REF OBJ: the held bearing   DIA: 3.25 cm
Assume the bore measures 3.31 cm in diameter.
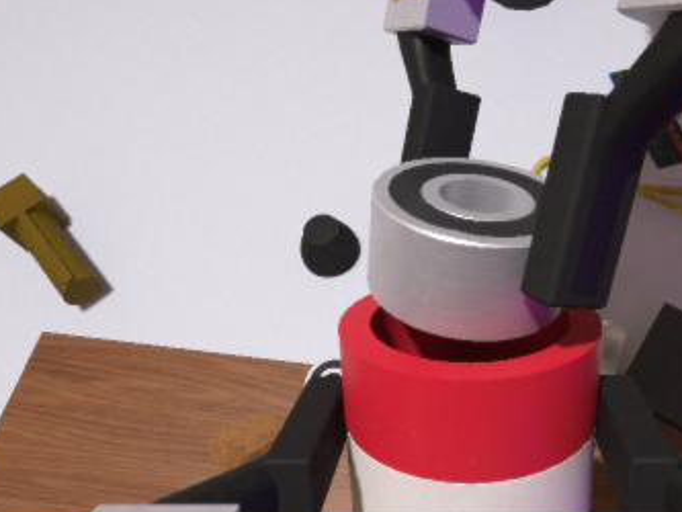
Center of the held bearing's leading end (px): (466, 281)
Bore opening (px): (470, 317)
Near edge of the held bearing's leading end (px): (463, 339)
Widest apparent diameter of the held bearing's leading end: 197 px
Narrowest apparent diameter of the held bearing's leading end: 101 px
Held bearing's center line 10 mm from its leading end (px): (474, 227)
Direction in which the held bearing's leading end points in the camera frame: [-0.12, 0.86, 0.50]
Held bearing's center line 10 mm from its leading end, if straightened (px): (465, 223)
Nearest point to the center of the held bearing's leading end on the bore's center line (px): (469, 284)
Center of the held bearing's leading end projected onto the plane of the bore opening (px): (466, 314)
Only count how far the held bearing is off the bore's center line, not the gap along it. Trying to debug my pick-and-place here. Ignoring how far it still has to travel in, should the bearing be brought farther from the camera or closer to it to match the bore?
Closer
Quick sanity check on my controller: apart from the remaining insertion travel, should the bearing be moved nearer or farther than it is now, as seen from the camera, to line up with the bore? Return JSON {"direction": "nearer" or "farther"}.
{"direction": "nearer"}
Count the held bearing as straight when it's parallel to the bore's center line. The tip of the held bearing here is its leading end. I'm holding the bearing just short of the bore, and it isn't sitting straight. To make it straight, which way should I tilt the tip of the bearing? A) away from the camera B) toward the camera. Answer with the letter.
B
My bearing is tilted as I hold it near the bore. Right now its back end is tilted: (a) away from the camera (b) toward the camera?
b
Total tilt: 13 degrees
